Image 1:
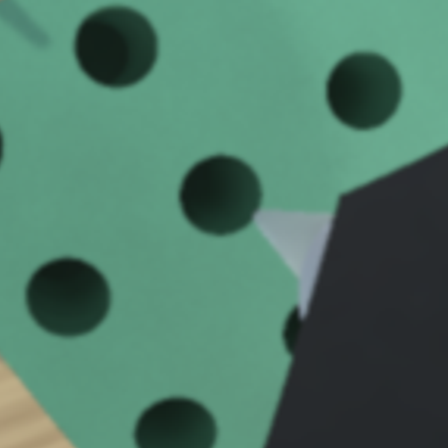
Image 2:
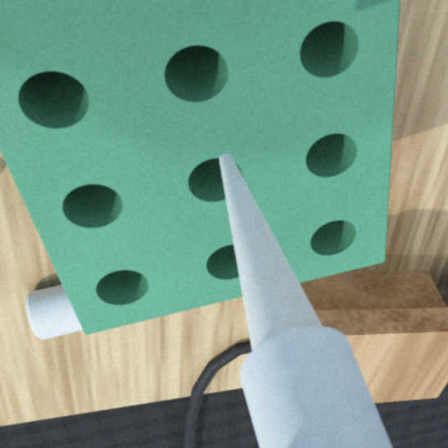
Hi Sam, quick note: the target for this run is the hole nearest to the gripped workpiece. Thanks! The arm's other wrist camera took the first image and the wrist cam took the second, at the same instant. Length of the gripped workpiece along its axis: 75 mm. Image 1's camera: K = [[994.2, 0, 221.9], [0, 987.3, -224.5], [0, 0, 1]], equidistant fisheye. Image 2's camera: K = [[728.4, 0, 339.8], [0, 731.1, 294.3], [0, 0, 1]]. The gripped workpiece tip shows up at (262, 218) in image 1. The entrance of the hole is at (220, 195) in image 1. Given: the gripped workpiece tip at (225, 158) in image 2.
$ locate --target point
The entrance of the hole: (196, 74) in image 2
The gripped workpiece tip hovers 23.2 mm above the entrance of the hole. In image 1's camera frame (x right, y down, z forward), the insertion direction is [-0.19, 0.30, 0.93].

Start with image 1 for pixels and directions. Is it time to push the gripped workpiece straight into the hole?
Yes. It's lined up and straight, so push it straight in.
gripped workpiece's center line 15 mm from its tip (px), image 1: (300, 237)
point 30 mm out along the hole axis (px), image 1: (278, 227)
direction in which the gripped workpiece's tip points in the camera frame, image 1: [-0.19, 0.31, 0.93]
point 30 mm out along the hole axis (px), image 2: (234, 187)
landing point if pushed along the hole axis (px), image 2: (197, 74)
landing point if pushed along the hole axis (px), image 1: (220, 194)
